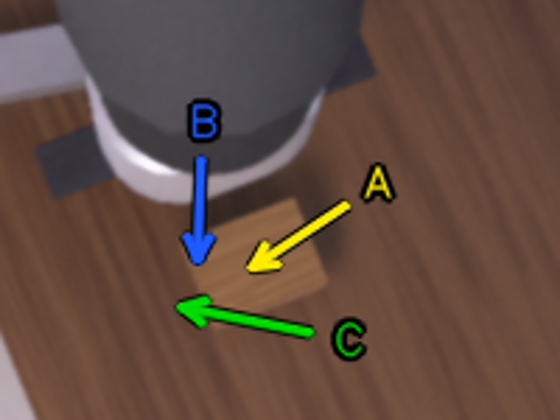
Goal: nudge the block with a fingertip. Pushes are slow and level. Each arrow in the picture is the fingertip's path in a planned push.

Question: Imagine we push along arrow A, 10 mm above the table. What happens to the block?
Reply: It slides along with almost no turn.
